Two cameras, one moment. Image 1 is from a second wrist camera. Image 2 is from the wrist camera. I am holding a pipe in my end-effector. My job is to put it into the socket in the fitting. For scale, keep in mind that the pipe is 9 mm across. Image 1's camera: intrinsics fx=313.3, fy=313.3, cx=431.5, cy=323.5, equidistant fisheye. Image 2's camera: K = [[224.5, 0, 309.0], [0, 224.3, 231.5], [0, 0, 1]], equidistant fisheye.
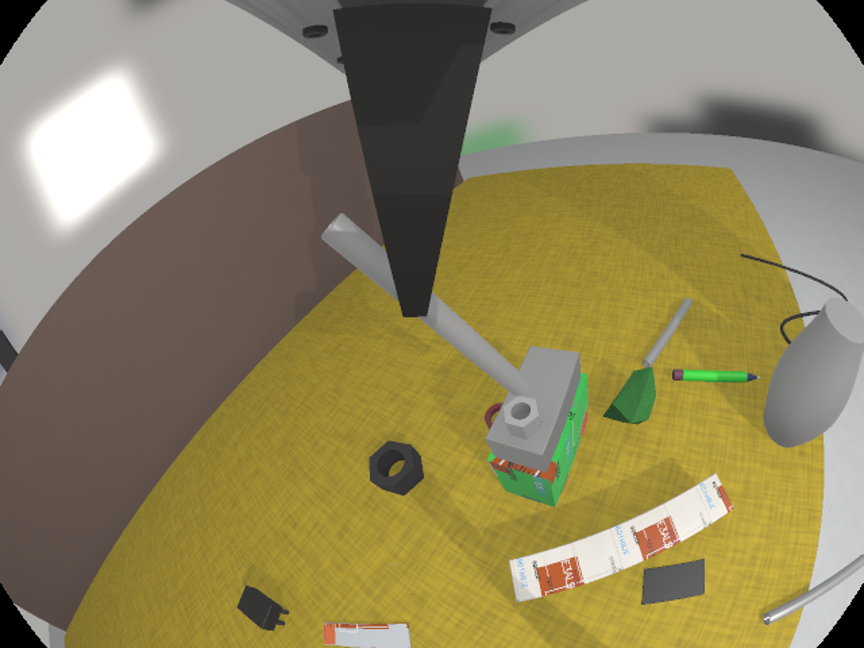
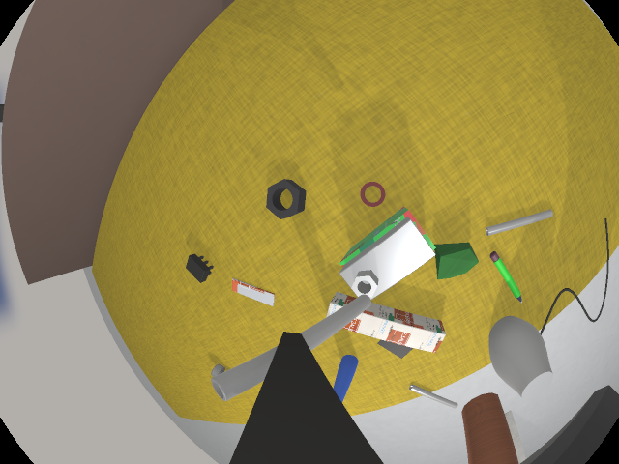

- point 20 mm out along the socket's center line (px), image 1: (513, 386)
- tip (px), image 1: (519, 386)
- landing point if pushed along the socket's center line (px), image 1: (526, 409)
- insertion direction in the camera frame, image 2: [0.34, -0.16, 0.93]
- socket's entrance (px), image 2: (364, 287)
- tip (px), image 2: (364, 301)
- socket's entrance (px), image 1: (520, 410)
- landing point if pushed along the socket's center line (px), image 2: (367, 289)
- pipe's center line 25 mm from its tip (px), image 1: (487, 358)
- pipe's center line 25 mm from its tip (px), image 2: (343, 317)
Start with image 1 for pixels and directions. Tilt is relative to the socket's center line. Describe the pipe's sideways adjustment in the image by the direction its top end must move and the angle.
Right, 20°
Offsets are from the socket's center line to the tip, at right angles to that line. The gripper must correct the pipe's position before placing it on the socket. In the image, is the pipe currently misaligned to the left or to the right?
To the right
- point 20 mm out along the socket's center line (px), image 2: (360, 299)
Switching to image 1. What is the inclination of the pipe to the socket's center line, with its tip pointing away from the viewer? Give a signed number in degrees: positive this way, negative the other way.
2
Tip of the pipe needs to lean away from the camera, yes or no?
No
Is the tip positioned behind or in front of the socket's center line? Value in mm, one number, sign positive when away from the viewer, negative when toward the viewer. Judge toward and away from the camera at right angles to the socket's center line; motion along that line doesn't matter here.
0
